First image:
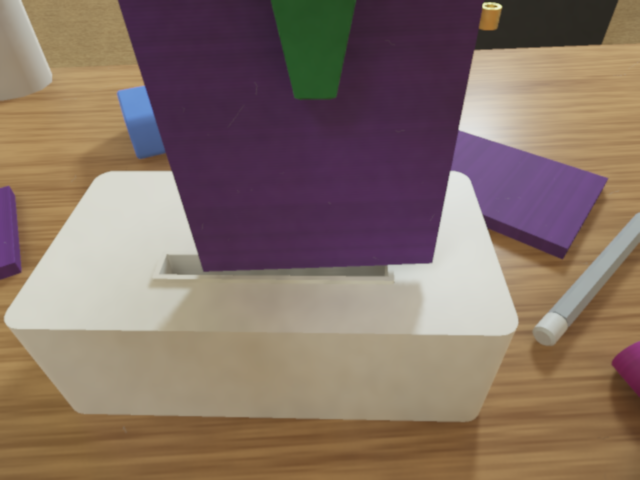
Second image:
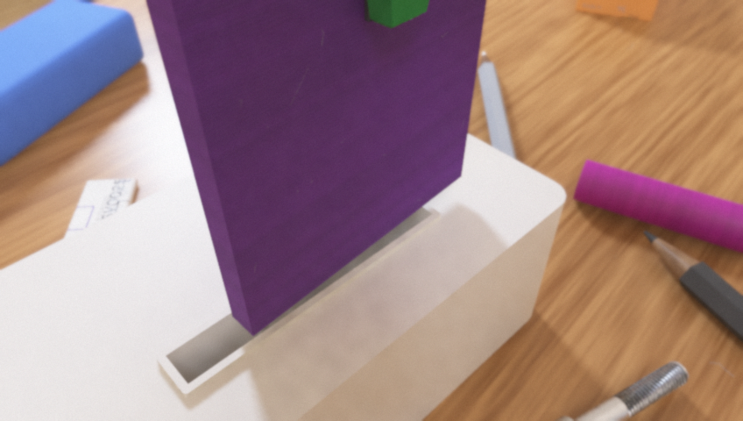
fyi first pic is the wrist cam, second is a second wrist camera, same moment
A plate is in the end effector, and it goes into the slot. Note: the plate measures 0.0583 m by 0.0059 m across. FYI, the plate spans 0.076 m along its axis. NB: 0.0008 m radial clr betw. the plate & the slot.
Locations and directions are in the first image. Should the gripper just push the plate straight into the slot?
Not yet. Turn the plate 3° clockwise, as seen from its top. Shift the plate 11 mm to the left and 2 mm further from the camera. Then slide it straight in.
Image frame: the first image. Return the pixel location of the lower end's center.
(317, 259)
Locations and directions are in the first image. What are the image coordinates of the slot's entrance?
(274, 265)
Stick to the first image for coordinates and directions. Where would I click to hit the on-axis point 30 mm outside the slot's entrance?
(261, 170)
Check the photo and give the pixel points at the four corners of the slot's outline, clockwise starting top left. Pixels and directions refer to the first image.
(166, 254), (386, 255), (388, 276), (158, 274)
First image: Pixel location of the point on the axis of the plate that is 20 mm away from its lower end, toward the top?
(314, 199)
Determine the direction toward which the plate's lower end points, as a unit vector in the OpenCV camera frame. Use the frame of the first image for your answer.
[0.04, 0.72, 0.70]
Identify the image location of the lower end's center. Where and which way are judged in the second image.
(360, 239)
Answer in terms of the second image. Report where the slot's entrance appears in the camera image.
(313, 276)
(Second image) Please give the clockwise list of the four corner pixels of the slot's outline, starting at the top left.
(165, 355), (407, 196), (432, 213), (188, 384)
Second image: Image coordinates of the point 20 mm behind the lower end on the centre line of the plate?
(358, 162)
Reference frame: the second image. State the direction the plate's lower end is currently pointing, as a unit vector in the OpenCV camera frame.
[0.00, 0.71, 0.70]
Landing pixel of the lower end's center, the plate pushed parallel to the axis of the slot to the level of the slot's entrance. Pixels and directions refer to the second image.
(360, 248)
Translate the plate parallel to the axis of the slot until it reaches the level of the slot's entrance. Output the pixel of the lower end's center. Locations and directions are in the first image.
(317, 267)
